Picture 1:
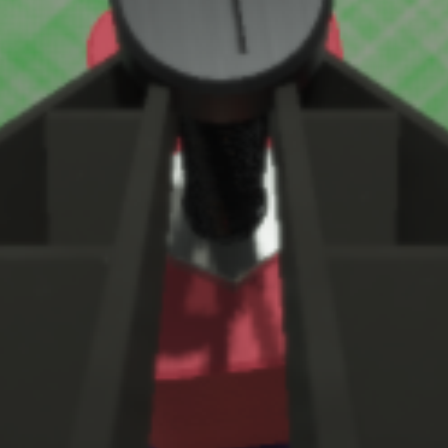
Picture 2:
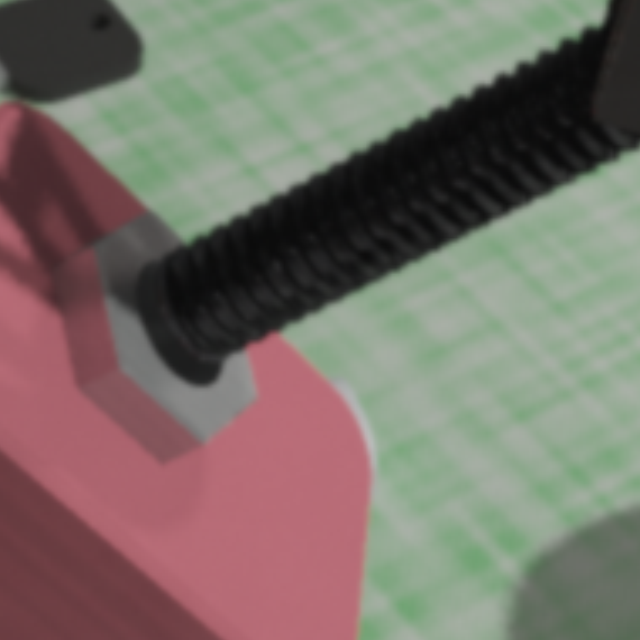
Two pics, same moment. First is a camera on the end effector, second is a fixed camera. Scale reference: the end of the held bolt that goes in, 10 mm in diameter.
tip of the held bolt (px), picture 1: (224, 203)
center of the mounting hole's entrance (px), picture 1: (225, 201)
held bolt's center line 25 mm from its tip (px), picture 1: (223, 138)
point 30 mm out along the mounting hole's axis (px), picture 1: (228, 119)
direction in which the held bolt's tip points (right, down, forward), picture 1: [0.00, 0.45, 0.89]
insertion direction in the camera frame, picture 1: [-0.01, 0.46, 0.89]
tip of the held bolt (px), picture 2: (191, 308)
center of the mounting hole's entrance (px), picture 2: (180, 323)
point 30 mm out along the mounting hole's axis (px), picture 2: (490, 168)
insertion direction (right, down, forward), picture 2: [-0.78, 0.40, 0.48]
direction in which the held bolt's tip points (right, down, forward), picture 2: [-0.78, 0.42, 0.47]
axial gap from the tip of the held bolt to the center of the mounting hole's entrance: 2 mm
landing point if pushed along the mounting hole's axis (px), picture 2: (175, 316)
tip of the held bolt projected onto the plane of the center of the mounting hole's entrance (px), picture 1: (224, 206)
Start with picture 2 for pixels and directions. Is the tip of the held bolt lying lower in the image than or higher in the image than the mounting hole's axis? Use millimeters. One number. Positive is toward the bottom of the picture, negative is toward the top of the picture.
-1
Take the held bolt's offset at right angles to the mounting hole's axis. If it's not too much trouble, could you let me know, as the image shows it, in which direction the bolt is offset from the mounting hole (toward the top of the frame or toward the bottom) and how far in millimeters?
Toward the top of the frame, 1 mm
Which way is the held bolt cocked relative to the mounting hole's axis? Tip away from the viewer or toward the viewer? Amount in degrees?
0.5 deg toward
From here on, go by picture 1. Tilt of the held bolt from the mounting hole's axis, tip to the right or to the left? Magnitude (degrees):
0.8 deg right
